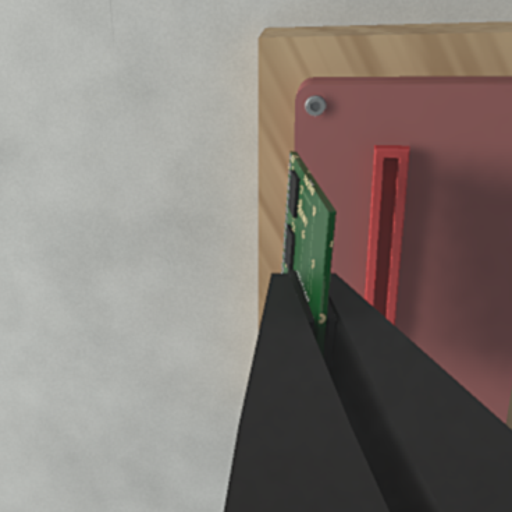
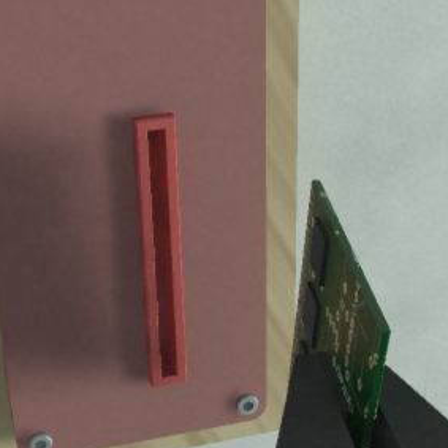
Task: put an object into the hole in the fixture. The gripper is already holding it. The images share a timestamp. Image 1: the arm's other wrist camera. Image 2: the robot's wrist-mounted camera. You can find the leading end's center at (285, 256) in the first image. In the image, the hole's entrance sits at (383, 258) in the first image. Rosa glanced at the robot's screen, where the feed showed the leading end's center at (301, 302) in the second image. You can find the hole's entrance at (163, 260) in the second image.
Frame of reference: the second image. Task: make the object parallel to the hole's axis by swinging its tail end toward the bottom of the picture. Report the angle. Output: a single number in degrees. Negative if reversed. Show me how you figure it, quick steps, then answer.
Leading end at (301, 302)
10 mm back along its center line: (309, 328)
If it were straight, that would be at (320, 322)
The difference has a component of 5.7 px toward the bottom of the picture
At about 4.43 px/mm, that's 5.7 / 4.43 = 1.3 mm
Its tail end leans asin(1.3 / 10) = 7° that way, so its leading end points toward the top of the picture
Answer: -7
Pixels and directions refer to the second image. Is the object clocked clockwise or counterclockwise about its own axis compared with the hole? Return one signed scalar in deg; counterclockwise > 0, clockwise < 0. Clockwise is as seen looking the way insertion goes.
-3
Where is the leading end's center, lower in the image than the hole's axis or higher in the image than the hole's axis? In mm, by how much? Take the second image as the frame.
lower, 5.0 mm
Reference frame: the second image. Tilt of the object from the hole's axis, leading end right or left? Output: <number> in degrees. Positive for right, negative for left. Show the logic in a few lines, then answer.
Leading end at (301, 302)
10 mm back along its center line: (309, 328)
If it were straight, that would be at (320, 322)
The difference has a component of 9.8 px left
At about 4.62 px/mm, that's 9.8 / 4.62 = 2.1 mm
Its tail end leans asin(2.1 / 10) = 12° that way, so its leading end points right
Answer: 12
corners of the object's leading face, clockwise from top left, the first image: (289, 154), (295, 154), (281, 350), (275, 349)
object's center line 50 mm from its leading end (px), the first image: (317, 342)
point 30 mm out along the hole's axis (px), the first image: (385, 314)
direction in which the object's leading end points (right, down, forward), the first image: [0.09, -0.30, 0.95]
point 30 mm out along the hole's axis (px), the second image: (205, 319)
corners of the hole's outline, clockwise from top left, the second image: (147, 131), (164, 128), (177, 375), (161, 377)
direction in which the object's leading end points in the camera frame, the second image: [0.01, -0.52, 0.85]
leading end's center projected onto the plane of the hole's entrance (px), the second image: (271, 272)
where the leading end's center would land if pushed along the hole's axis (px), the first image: (291, 230)
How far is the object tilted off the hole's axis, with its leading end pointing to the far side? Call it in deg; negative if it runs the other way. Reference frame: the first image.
7
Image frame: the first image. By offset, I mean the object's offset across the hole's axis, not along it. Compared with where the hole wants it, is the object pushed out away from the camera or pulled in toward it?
Pulled in
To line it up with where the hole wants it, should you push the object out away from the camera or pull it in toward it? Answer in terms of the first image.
Push out
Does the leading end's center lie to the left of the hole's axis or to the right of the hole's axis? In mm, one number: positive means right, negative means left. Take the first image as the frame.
-25.7
